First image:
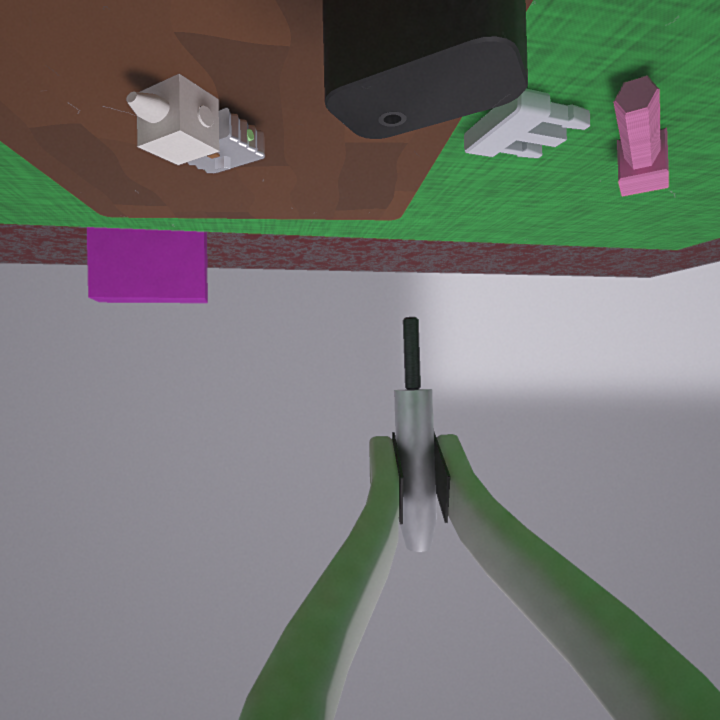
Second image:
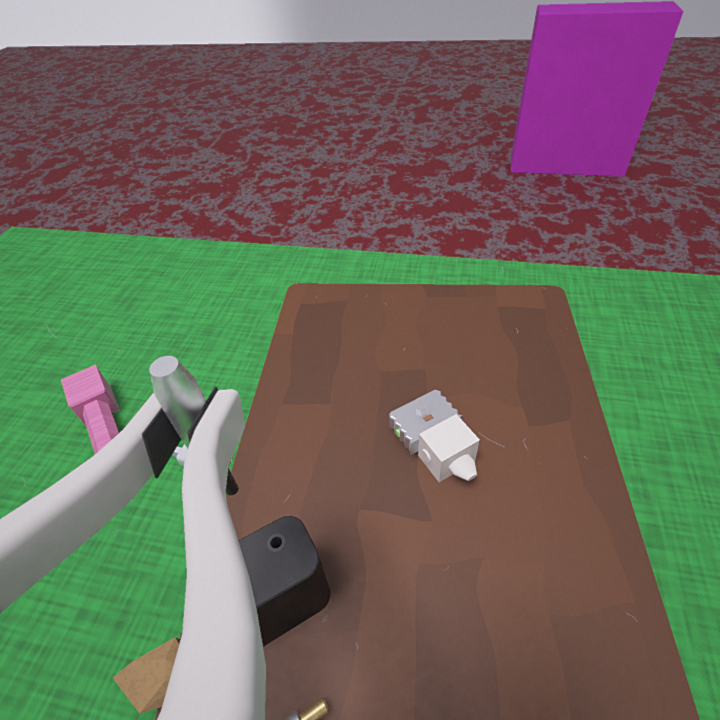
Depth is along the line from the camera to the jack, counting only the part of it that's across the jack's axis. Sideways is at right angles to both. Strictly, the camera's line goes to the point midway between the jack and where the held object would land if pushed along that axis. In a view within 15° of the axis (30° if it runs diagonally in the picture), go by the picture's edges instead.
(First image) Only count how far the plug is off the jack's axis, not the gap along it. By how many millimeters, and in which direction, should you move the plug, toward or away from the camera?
4.6 mm away from the camera

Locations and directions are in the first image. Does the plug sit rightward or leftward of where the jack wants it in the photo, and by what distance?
Rightward, 3.3 mm

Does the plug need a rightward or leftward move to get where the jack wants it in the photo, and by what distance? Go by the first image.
Leftward, 3.3 mm

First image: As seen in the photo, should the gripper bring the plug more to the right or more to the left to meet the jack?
It should bring it more to the left.
